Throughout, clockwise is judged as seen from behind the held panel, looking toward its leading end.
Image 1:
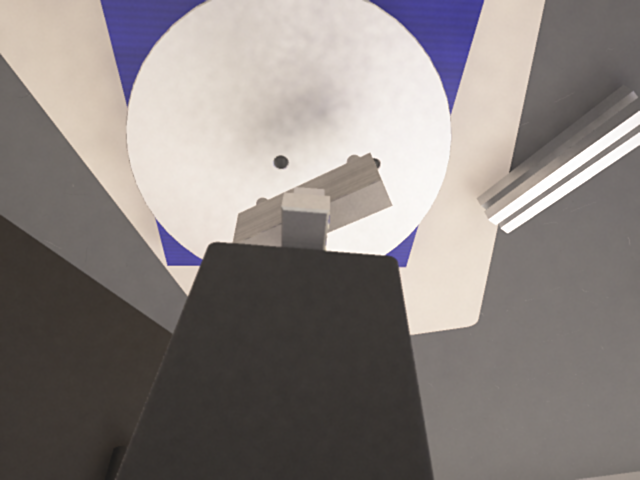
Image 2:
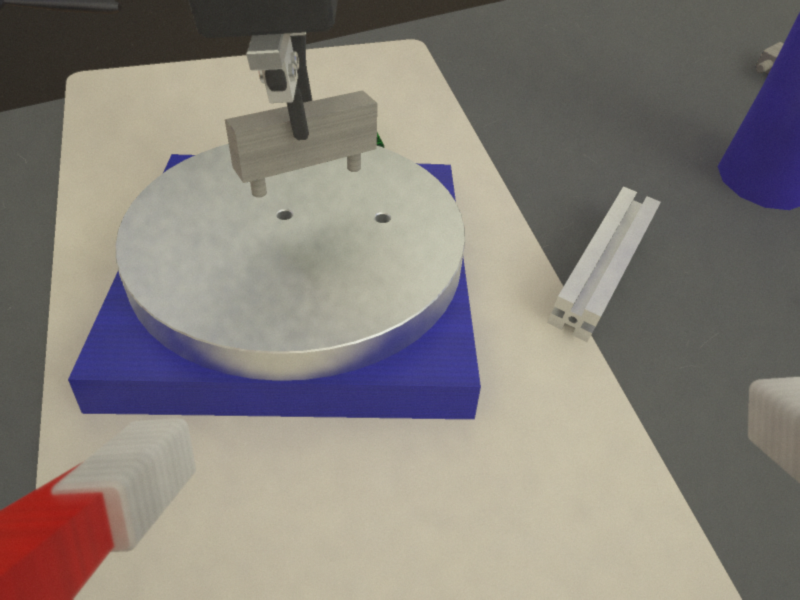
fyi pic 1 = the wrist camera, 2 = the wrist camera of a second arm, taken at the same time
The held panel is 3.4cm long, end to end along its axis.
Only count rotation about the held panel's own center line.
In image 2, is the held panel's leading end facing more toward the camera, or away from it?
Away
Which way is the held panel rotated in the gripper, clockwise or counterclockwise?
Counterclockwise
